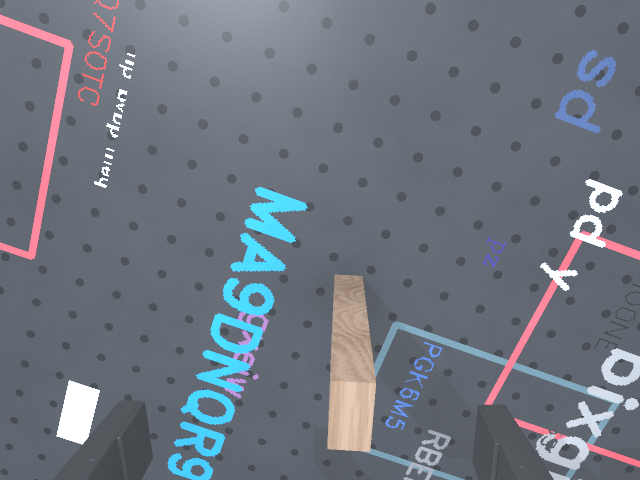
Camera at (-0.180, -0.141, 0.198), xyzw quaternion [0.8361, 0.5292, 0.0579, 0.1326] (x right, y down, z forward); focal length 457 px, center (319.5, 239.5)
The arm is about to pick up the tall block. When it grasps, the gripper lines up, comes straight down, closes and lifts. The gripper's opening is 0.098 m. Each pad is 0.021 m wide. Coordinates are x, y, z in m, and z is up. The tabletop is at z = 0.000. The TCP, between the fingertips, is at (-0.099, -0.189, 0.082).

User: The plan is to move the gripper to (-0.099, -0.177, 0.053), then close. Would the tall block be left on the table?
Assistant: No.

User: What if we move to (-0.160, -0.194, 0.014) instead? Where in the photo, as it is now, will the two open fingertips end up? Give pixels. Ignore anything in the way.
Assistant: (128, 209) and (363, 207)

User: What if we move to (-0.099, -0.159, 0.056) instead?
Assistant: (251, 350) and (537, 351)

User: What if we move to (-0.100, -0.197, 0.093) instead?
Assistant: (109, 462) and (457, 468)
